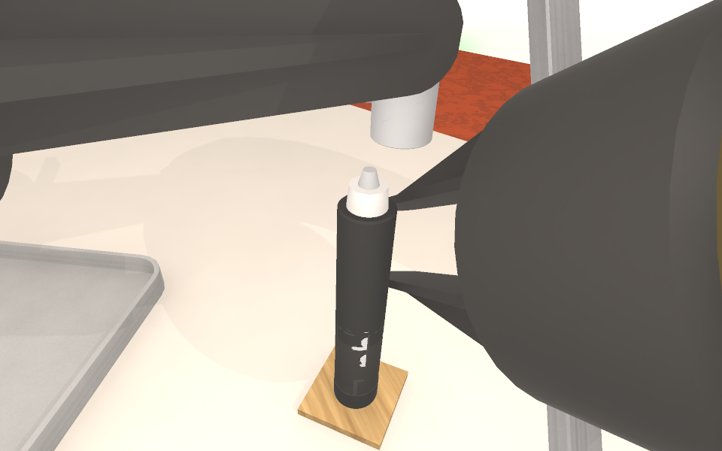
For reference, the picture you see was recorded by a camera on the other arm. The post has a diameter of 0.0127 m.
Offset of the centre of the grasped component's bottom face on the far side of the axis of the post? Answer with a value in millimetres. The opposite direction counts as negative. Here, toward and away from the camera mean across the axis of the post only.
1
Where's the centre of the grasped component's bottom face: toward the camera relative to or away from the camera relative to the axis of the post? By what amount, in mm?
Away, 1 mm
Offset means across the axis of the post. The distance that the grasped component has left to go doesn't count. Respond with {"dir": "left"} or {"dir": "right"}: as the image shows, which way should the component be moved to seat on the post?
{"dir": "left"}
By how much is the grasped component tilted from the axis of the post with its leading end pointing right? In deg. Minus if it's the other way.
1.1
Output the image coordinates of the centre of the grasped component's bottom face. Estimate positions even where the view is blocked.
(400, 136)
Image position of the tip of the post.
(369, 169)
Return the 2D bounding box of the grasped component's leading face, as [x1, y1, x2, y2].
[370, 125, 431, 149]
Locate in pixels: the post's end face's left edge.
(363, 168)
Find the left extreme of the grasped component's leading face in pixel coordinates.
(370, 135)
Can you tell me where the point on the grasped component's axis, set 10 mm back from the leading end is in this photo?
(404, 100)
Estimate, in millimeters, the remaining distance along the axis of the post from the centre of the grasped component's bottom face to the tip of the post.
10 mm
